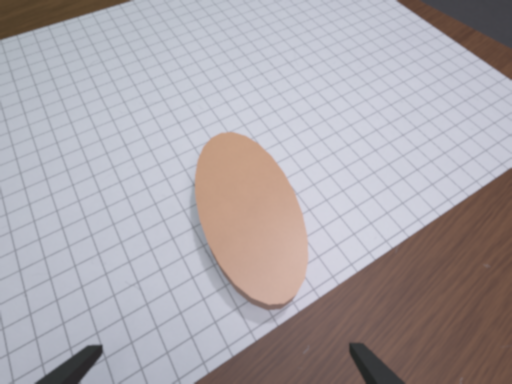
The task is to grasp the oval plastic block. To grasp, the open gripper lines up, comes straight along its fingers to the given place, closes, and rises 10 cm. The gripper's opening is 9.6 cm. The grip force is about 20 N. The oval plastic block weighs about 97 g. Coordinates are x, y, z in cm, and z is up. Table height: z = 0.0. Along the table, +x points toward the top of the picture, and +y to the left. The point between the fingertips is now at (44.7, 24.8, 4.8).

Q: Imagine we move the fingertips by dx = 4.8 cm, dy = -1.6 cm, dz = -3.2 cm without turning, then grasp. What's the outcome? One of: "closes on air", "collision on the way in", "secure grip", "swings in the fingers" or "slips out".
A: secure grip

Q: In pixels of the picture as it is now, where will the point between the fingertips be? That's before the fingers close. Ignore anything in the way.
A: (263, 254)

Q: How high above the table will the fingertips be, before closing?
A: 1.6 cm
